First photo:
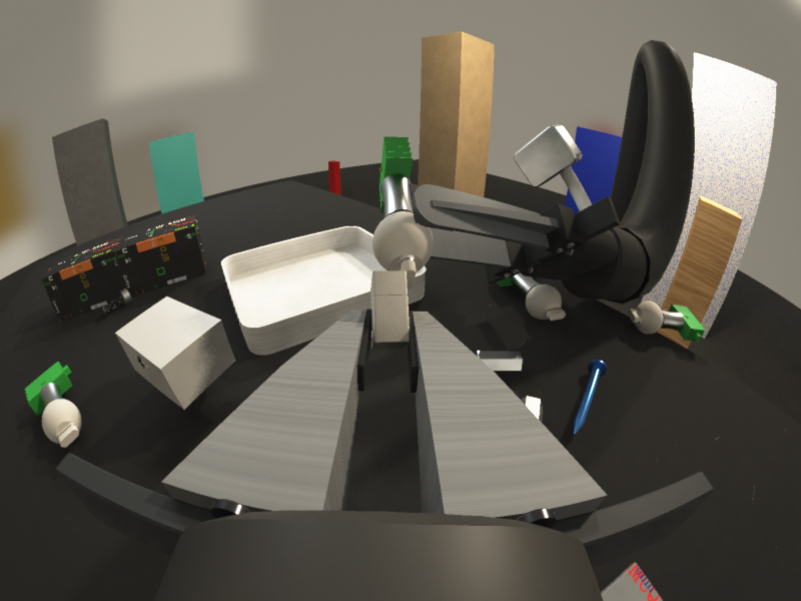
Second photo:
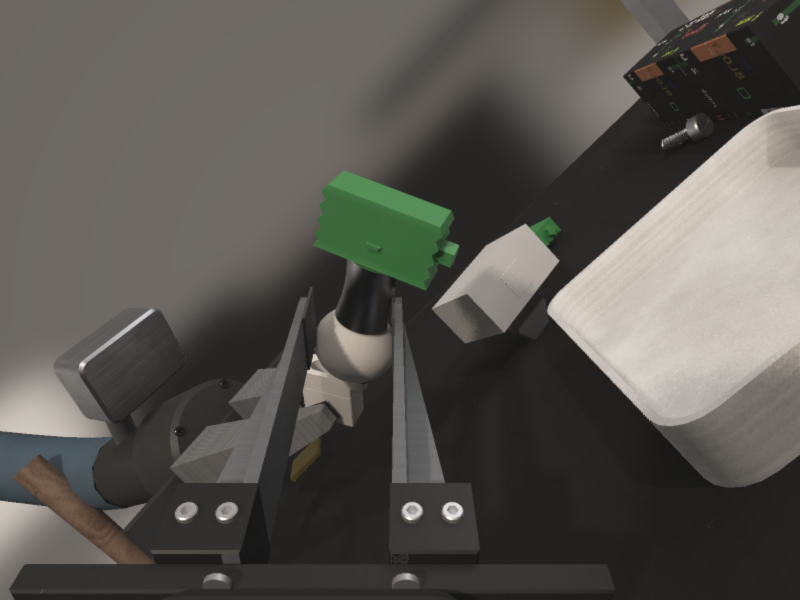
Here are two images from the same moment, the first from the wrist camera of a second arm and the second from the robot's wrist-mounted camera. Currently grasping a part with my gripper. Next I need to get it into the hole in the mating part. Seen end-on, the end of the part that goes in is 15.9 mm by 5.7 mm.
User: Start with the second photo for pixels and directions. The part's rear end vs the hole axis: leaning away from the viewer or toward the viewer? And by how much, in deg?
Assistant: Toward, 6 deg
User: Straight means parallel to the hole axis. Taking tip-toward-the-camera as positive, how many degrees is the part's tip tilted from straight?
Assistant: -6 degrees
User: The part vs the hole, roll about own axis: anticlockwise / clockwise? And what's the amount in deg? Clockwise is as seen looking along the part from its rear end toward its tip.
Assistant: 0 deg
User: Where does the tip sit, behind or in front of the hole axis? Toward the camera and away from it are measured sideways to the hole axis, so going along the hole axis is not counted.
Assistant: In front
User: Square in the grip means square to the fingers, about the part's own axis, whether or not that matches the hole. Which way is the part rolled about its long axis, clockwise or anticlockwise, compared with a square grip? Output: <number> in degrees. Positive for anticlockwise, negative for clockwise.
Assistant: -20
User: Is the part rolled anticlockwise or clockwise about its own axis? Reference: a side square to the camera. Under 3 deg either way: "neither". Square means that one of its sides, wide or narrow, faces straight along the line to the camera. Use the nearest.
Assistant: Clockwise
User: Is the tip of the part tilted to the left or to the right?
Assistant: The tip is tilted to the left.
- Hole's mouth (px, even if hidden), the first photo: (387, 280)
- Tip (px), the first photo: (407, 280)
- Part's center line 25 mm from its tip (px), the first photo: (401, 234)
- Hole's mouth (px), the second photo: (330, 367)
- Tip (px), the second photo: (346, 381)
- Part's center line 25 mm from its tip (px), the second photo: (358, 332)
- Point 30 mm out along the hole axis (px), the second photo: (323, 305)
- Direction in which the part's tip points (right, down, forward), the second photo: [-0.22, 0.77, 0.60]
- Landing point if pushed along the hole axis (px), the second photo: (346, 389)
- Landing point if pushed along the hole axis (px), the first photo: (407, 289)
